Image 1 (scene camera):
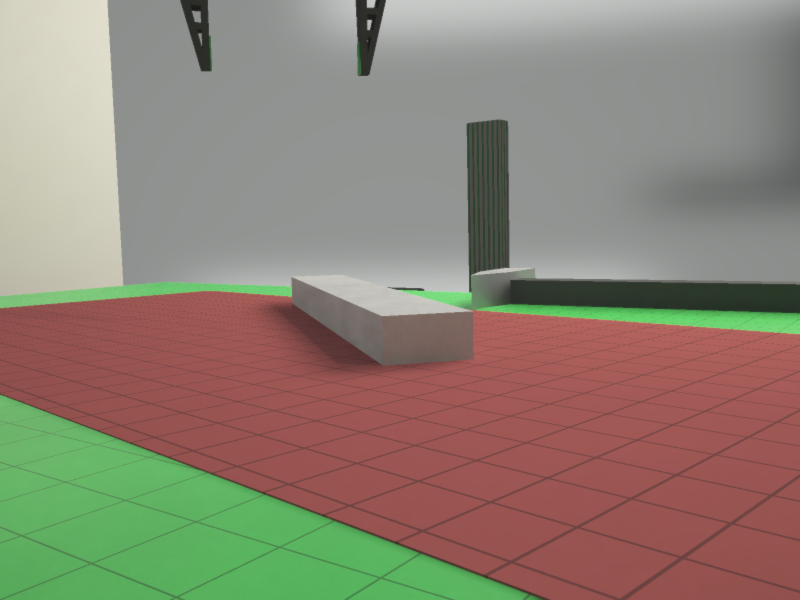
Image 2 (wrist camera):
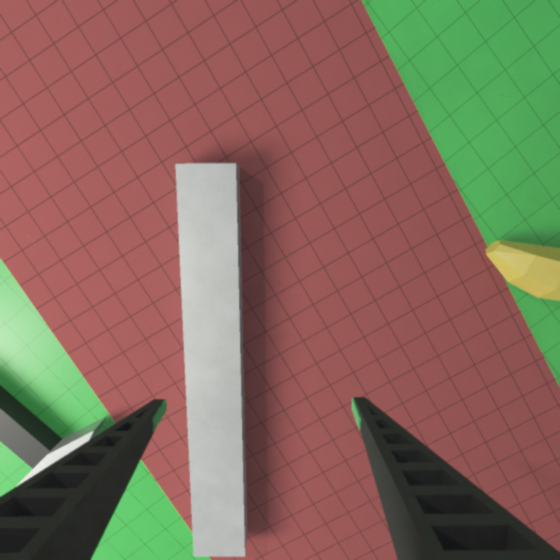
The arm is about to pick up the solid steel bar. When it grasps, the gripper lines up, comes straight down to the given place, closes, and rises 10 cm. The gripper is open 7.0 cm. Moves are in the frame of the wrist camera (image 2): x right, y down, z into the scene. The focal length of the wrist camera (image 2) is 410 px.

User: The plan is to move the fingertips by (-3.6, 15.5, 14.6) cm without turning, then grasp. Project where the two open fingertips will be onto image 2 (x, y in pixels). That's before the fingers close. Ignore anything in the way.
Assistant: (173, 554) and (268, 553)

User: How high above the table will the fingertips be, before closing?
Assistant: 0.8 cm

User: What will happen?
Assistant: The fingers miss it, and close on air.

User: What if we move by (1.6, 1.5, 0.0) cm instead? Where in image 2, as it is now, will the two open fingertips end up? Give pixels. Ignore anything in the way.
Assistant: (208, 443) and (393, 441)

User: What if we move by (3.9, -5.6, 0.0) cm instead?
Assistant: (269, 257) and (455, 254)

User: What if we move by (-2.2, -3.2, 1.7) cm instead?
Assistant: (126, 316) and (291, 314)

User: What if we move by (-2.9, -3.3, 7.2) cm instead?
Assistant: (151, 305) and (277, 304)

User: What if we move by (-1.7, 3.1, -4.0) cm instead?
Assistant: (69, 557) and (316, 556)

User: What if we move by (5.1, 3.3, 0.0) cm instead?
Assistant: (302, 491) and (487, 490)

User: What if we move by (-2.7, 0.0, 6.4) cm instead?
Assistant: (149, 368) and (279, 366)

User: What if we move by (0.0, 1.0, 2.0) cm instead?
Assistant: (179, 413) and (343, 411)
